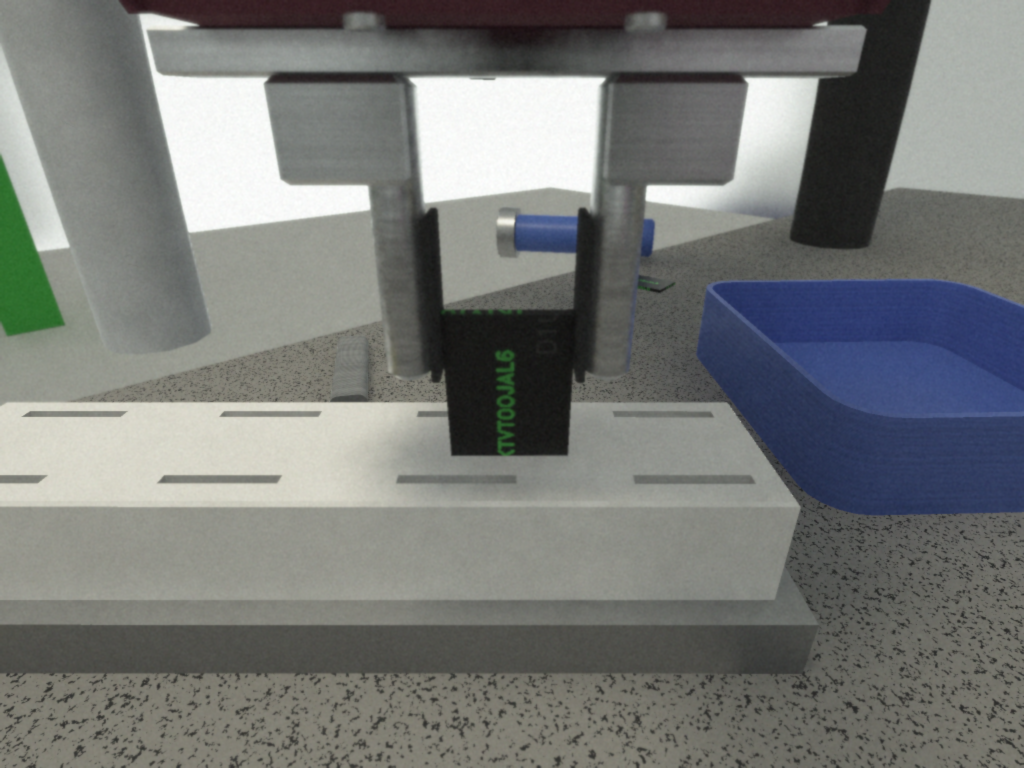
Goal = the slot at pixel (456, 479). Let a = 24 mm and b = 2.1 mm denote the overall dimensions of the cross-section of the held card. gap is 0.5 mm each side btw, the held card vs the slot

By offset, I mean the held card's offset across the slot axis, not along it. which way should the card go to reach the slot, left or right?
left
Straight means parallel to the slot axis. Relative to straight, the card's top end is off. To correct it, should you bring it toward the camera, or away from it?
away
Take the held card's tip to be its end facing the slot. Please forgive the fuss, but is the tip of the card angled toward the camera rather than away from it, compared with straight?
No
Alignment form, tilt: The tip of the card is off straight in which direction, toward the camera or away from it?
The tip is off straight by 5.2° away from the camera.
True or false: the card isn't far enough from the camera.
False
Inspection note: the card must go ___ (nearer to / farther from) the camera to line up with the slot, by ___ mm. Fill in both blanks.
Nearer to, 0.8 mm
